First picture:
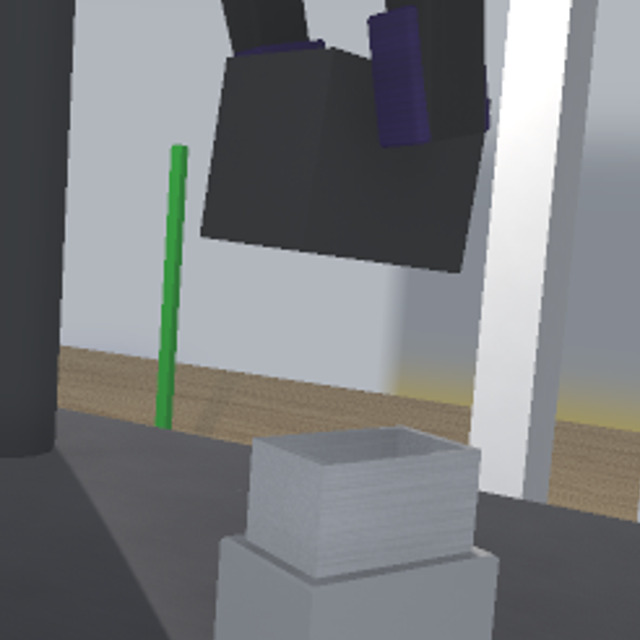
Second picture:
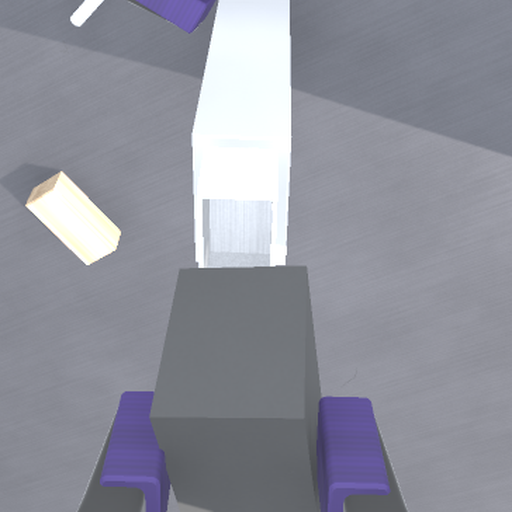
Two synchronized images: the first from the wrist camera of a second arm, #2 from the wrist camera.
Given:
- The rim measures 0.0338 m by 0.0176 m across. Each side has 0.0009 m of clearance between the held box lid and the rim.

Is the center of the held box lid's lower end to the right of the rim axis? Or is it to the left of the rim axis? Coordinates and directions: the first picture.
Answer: left
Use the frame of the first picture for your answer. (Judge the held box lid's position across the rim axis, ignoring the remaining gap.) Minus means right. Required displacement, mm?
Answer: -8 mm
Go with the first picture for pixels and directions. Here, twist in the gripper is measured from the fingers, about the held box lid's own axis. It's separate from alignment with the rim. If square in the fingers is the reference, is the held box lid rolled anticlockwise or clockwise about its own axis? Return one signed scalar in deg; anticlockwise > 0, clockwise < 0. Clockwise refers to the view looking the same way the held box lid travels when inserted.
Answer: +7.7
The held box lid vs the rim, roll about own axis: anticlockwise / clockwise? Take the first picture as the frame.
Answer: anticlockwise
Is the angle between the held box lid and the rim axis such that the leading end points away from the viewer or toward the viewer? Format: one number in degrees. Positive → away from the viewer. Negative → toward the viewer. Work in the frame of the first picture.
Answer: -1.8
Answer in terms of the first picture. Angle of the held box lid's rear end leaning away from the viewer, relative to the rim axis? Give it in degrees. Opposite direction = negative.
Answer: +1.8
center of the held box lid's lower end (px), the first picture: (331, 256)
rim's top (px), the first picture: (367, 443)
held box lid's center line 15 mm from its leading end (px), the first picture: (346, 165)
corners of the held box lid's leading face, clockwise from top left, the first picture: (199, 237), (354, 259), (460, 274), (301, 252)
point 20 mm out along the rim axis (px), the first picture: (377, 324)
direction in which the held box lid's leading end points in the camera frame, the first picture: [-0.14, 0.99, 0.09]
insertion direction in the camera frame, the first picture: [-0.05, 0.99, 0.10]
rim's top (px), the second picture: (236, 251)
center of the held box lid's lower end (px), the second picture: (255, 337)
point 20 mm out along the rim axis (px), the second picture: (231, 317)
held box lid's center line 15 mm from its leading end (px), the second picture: (249, 409)
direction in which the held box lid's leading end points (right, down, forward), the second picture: [0.10, -0.56, 0.83]
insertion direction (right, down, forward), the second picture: [0.06, -0.49, 0.87]
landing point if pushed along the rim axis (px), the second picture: (260, 231)
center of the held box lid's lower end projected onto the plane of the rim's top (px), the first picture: (317, 438)
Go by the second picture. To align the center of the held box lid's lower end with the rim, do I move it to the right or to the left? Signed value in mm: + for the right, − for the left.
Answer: -5
